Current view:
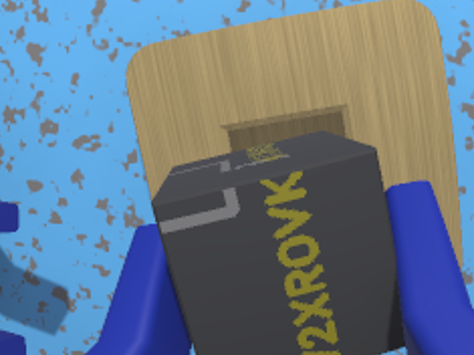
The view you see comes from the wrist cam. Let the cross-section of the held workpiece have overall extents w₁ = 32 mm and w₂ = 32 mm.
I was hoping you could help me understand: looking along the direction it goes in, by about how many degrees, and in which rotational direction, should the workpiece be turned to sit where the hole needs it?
3° clockwise
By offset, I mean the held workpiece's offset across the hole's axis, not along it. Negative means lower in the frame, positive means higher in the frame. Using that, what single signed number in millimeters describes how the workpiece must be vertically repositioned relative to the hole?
-1 mm
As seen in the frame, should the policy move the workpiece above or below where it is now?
Below
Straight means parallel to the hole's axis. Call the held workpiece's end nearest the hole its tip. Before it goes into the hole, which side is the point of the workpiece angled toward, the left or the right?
It's angled toward the left.
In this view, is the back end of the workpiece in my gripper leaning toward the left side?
No
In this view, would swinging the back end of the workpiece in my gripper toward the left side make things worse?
No
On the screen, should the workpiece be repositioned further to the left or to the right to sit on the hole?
It should be repositioned further to the right.
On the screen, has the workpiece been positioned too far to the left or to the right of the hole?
It has been positioned too far to the left.
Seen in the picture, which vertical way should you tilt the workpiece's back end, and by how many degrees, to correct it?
Down, 6°
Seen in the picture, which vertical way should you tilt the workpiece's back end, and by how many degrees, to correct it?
Down, 6°
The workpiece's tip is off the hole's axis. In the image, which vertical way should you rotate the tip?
Up
